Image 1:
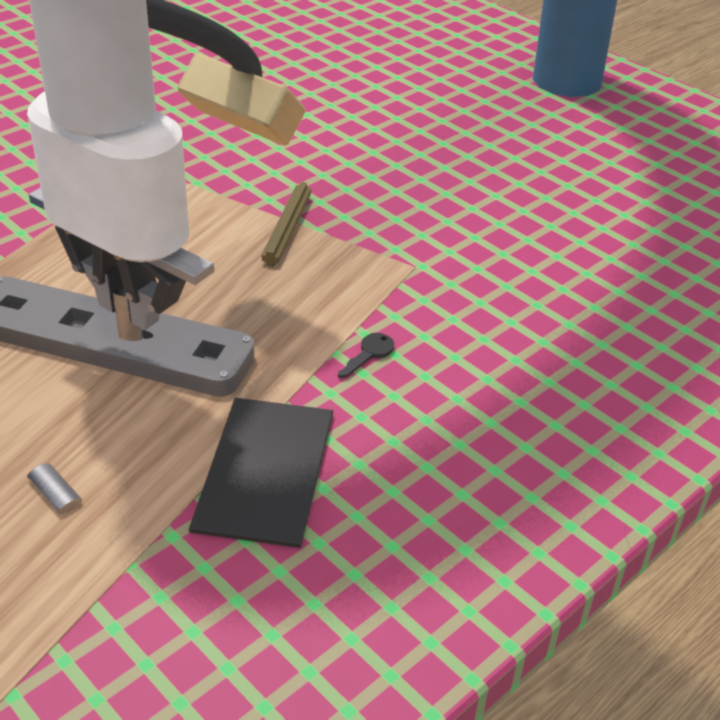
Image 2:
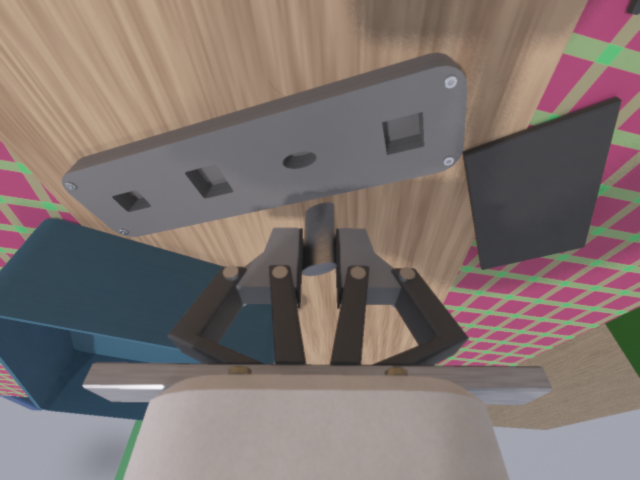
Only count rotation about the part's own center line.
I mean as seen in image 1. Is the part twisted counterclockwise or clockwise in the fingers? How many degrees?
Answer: counterclockwise, 27°
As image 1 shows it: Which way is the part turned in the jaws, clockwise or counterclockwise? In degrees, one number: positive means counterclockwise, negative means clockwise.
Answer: +27
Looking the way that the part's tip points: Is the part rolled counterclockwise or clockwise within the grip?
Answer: counterclockwise
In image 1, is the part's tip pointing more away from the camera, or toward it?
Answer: away
